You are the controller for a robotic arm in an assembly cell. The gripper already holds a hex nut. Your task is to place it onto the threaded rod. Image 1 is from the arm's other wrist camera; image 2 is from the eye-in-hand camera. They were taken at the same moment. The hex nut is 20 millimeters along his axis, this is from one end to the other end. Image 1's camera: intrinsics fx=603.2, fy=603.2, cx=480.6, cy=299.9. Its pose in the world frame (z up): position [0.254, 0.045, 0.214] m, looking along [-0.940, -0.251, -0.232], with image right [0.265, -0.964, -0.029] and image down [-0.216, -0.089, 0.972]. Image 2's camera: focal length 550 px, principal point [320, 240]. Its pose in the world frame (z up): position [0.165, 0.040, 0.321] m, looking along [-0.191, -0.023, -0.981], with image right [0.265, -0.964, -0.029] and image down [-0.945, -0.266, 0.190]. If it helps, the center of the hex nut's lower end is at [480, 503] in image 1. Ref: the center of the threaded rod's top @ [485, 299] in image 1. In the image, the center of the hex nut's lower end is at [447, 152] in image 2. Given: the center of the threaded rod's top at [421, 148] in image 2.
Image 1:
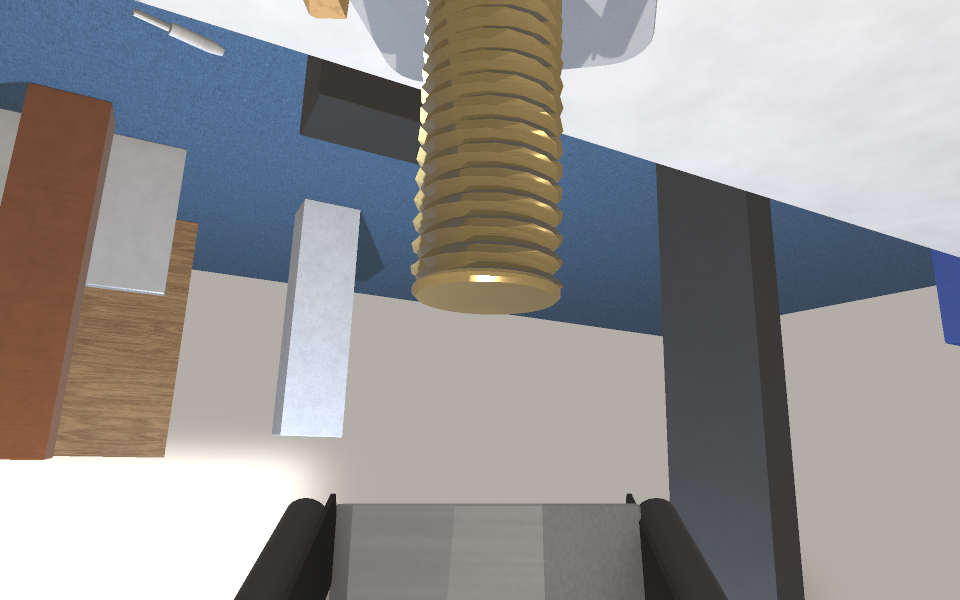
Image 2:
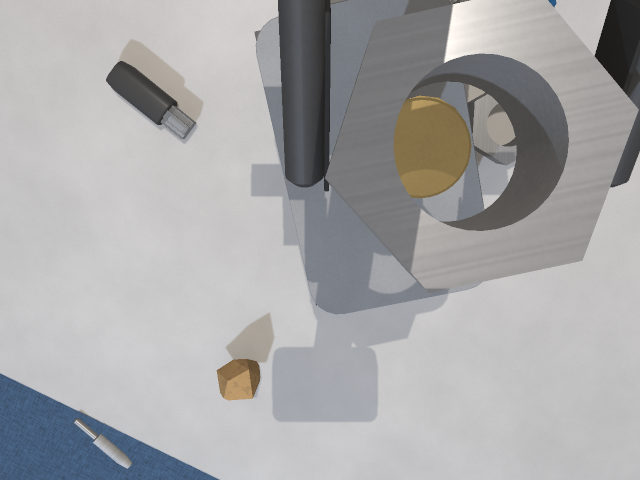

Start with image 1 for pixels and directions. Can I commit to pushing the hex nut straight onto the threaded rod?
Not yet. Tilt the hex nut's back end 5° away from the viewer, pivoting on its leading end. Then guide it straight on.

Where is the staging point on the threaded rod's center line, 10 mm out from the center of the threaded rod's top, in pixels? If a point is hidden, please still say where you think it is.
[484, 364]

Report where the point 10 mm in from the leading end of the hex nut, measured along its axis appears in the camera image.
[480, 580]

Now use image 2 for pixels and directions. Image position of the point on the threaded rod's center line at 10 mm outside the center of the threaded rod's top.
[428, 149]

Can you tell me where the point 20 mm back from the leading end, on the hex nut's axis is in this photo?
[480, 143]

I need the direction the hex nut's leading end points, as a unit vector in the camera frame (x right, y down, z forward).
[0.00, -0.10, 1.00]

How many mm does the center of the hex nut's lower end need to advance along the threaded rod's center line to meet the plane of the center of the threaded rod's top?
30.1 mm

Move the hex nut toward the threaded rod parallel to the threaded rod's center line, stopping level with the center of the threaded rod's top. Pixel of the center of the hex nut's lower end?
[421, 148]

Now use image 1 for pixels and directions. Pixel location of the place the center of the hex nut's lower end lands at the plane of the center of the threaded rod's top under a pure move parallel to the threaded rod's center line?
[485, 299]

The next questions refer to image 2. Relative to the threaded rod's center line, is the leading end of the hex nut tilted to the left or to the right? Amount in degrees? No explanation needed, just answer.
Left, 2°

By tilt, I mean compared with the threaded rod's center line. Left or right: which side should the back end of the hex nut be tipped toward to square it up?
Left

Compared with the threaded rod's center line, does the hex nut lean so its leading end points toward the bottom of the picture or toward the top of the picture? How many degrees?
Down, 5°

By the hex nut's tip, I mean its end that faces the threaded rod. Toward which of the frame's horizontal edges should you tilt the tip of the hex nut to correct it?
Toward the top edge
